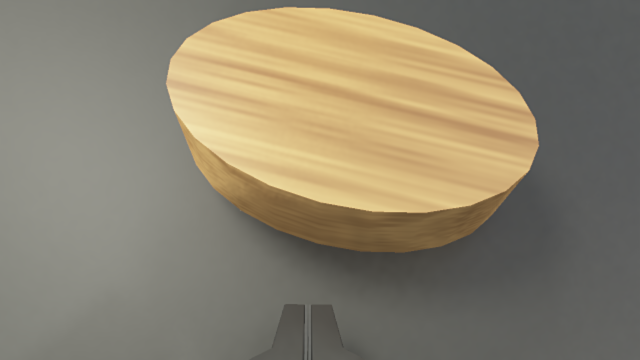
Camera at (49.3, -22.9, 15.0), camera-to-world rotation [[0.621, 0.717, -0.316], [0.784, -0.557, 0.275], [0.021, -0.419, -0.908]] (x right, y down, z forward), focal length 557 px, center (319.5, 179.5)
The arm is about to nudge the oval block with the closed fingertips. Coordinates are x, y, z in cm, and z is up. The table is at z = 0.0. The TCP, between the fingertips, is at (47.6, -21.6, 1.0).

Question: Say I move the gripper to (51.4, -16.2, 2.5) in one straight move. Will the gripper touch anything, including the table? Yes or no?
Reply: No
